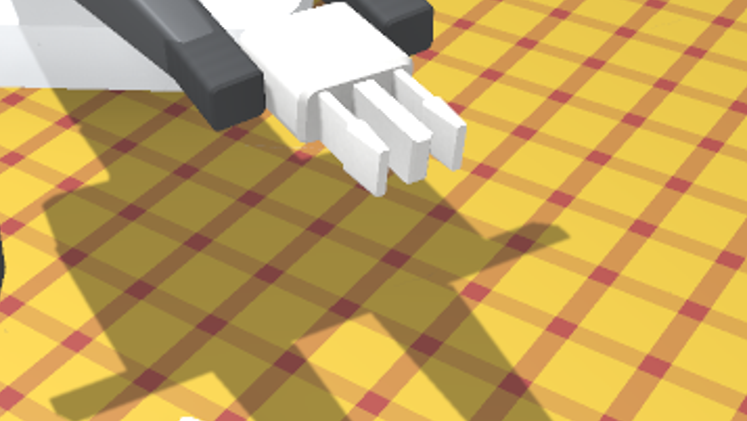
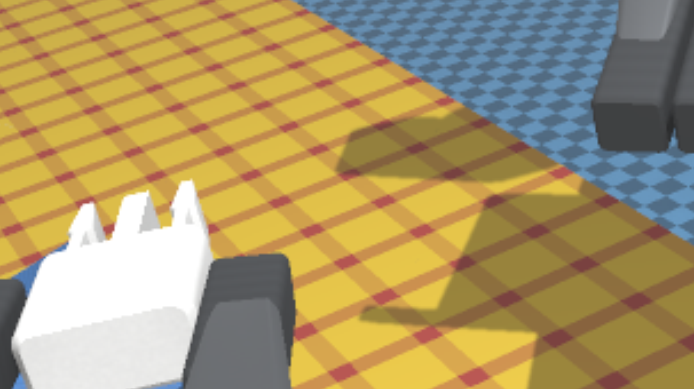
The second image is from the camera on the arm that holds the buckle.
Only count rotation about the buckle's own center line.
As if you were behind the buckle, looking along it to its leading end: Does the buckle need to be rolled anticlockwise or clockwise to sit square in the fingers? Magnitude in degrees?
7° clockwise
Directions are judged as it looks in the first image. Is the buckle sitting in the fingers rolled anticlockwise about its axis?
No
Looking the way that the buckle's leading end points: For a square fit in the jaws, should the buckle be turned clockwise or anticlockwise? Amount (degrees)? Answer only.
7° clockwise
